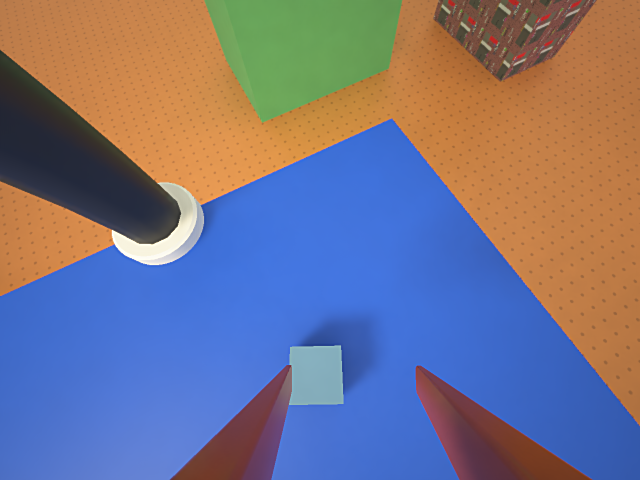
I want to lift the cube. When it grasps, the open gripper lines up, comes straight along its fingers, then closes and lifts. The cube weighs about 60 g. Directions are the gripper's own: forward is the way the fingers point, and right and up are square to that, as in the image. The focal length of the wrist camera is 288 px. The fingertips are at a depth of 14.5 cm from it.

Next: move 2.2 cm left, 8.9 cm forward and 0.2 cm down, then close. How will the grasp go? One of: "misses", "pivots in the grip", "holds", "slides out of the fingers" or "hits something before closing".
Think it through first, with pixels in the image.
Open fingertips: (280, 330) and (356, 330)
Their height above the table: 3.8 cm
Way in: clear.
Between the pads: nothing. They close 0.3 cm to the side of it.
Answer: misses
